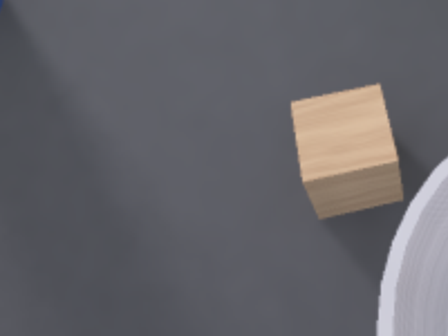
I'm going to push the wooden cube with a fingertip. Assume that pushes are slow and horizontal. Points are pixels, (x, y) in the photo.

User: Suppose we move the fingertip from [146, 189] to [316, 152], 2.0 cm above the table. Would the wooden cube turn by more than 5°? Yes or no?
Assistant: No
